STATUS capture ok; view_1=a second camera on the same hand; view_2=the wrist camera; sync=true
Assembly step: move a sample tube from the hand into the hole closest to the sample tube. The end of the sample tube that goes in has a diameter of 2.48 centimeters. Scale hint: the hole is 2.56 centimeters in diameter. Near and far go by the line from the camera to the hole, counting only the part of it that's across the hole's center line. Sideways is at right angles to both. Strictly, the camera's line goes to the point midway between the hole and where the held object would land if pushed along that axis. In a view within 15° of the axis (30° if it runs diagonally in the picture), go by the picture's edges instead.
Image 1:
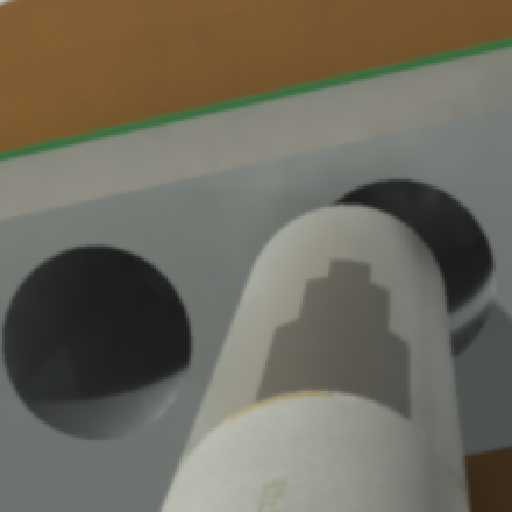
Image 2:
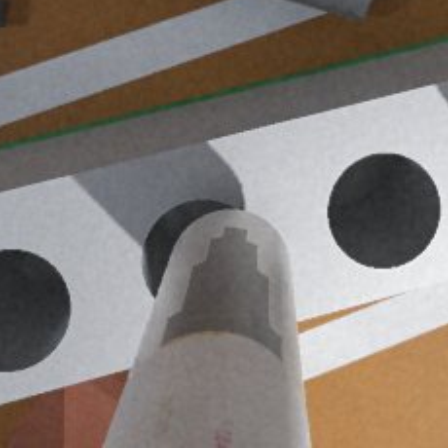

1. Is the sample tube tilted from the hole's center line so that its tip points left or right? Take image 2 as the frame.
Right

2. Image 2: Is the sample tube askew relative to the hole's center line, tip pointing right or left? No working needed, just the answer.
Right

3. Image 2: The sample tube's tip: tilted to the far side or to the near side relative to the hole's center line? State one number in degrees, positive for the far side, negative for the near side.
1
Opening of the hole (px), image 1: (398,277)
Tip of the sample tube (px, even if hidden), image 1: (345,303)
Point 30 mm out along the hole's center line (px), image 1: (374,350)
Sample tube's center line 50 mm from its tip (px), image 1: (326,463)
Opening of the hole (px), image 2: (201,259)
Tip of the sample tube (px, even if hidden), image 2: (230,269)
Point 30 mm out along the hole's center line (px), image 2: (204,308)
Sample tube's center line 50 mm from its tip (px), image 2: (218,372)
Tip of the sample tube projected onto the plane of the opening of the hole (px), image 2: (228,255)
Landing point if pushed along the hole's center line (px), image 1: (355,281)
